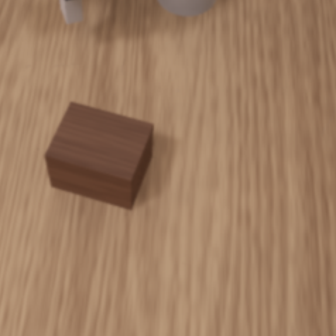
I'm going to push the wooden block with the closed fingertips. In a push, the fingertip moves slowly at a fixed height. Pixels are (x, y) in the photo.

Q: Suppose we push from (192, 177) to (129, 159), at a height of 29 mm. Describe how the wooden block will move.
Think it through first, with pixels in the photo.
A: In the photo, it goes mostly left.
The center of mass is at (101, 156). Projected to the push's height, it's at (100, 150).
The push's line passes through the center of mass.
Pushing left, through the center of mass, slides it with almost no turn.
Answer: It slides along with almost no turn.
